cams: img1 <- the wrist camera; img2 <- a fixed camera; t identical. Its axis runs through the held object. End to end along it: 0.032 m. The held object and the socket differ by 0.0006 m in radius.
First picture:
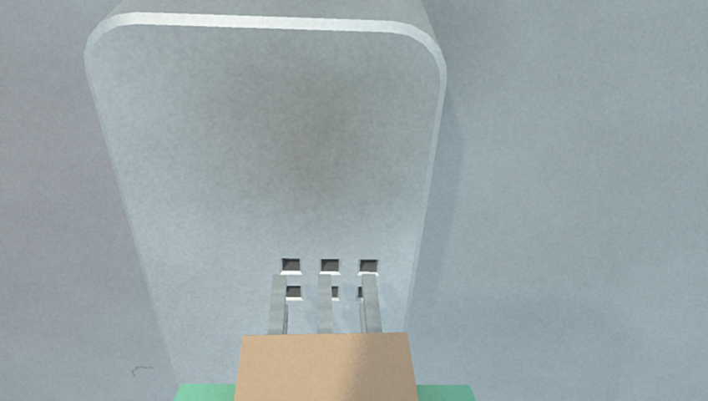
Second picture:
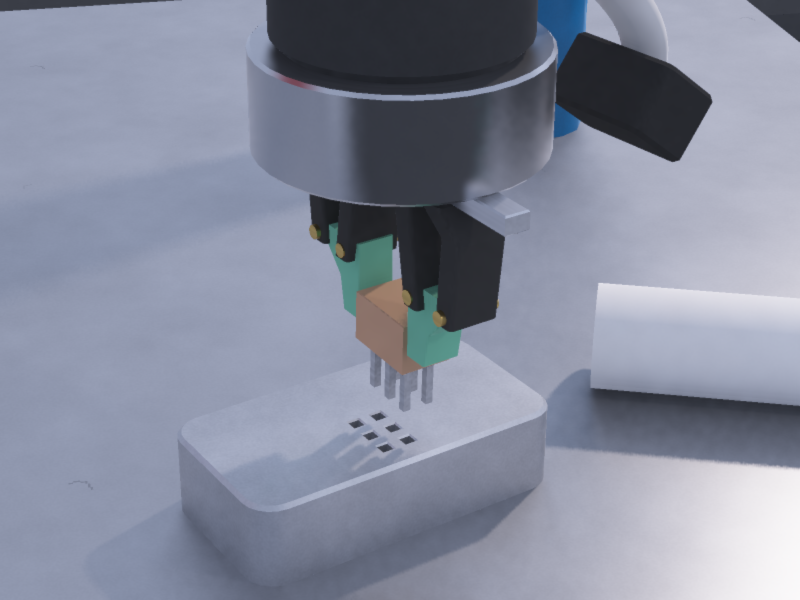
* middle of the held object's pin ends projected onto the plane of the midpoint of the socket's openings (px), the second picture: (400, 422)

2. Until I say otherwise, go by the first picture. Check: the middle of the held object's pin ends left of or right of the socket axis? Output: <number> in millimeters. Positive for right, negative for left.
-1.0

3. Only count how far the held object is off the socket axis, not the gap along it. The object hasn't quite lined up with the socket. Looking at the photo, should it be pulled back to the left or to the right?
It should be pulled back to the right.
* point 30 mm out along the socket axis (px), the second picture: (382, 344)
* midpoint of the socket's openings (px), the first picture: (329, 280)
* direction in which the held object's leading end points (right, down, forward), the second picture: [-0.03, 0.87, 0.49]

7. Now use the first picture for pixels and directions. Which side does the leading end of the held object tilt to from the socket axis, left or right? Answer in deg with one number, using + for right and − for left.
-2

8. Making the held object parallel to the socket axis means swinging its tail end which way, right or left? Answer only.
left
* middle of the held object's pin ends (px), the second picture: (400, 392)

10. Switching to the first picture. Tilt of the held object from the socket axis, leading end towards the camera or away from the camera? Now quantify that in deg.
0°
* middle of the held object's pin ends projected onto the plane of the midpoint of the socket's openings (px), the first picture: (325, 254)

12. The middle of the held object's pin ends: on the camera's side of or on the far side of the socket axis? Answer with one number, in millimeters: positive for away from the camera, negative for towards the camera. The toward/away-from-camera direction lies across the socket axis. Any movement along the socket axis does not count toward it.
-7.5

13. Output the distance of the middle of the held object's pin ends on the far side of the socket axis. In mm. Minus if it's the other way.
-7.5
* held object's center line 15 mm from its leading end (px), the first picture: (325, 362)
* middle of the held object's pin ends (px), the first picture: (324, 293)
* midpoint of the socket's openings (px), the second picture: (381, 430)

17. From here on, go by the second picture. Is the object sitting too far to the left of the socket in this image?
No

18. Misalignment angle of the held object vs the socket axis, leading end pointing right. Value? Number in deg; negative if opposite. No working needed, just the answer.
-1

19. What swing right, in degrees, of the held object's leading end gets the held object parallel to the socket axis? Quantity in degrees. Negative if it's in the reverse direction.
1
